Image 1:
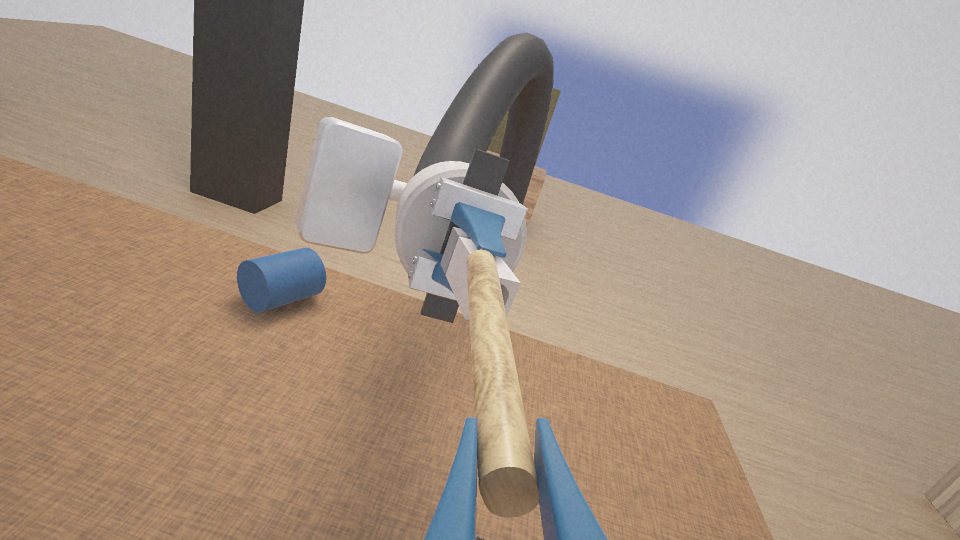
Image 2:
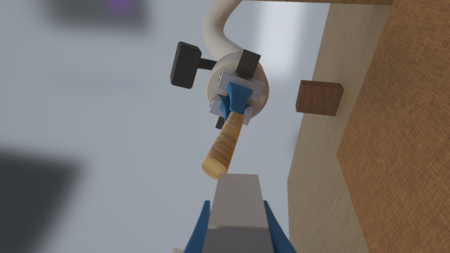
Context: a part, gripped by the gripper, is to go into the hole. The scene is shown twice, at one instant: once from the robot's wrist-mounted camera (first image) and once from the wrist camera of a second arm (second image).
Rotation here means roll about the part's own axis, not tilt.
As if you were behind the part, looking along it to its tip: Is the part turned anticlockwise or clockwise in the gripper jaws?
Anticlockwise
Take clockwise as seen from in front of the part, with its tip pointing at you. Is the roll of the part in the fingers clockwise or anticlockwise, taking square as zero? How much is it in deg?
Clockwise, 17°
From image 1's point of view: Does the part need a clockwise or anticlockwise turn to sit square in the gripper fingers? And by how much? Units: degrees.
Clockwise, 17°
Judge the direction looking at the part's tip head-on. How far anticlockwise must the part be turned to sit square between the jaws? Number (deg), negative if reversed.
17
